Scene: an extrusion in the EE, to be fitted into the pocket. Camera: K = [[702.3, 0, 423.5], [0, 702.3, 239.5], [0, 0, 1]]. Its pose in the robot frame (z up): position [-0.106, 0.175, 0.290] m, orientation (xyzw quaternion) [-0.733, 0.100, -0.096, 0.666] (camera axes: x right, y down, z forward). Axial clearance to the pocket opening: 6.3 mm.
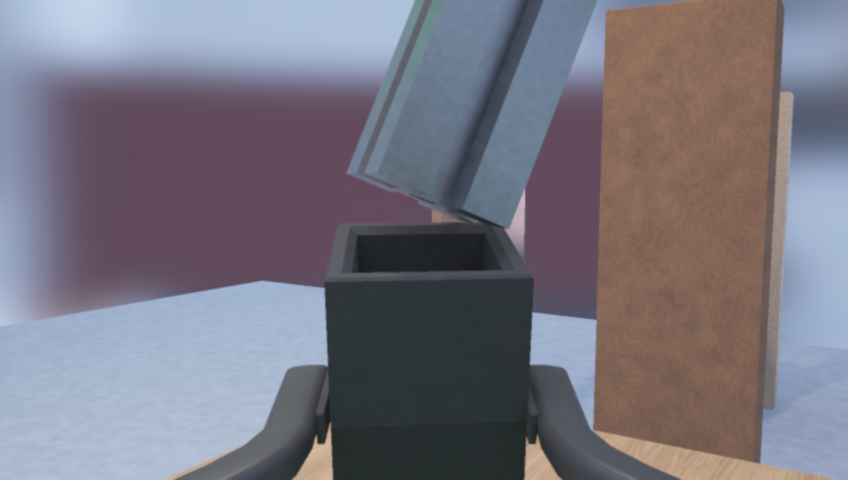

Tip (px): (422, 199)
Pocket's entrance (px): (424, 246)
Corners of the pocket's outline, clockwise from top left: (356, 228), (484, 226), (505, 267), (350, 270)
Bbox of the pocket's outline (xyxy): [350, 226, 505, 270]
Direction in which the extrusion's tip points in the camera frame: [-0.36, 0.93, -0.03]
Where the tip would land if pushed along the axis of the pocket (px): (422, 241)
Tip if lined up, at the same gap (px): (424, 203)
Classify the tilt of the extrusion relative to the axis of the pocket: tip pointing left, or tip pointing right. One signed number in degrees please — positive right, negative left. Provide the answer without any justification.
-21.3
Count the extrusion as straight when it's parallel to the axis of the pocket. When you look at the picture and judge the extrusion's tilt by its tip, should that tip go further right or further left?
The tip should go further right.
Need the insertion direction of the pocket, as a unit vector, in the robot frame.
[0.06, 0.19, -0.98]
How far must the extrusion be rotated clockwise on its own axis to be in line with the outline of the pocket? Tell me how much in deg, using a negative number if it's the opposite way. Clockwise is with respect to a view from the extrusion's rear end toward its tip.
12.4
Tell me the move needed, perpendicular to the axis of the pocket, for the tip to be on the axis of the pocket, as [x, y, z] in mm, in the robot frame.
[-0.4, -2.4, -0.5]
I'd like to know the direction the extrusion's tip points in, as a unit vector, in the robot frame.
[-0.38, -0.01, -0.93]
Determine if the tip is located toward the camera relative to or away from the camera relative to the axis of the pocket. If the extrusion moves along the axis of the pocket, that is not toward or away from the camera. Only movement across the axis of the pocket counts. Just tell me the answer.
Away
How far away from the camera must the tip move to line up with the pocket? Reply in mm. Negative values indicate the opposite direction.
-2.5
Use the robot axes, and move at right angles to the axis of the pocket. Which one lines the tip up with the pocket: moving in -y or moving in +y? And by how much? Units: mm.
2.4 mm -y
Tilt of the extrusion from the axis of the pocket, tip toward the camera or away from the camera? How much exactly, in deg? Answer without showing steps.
18.5° toward
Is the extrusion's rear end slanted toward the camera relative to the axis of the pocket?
No
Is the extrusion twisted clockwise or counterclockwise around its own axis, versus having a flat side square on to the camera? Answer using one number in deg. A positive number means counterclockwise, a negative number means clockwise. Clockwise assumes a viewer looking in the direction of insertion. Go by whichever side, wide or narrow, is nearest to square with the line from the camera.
16.9
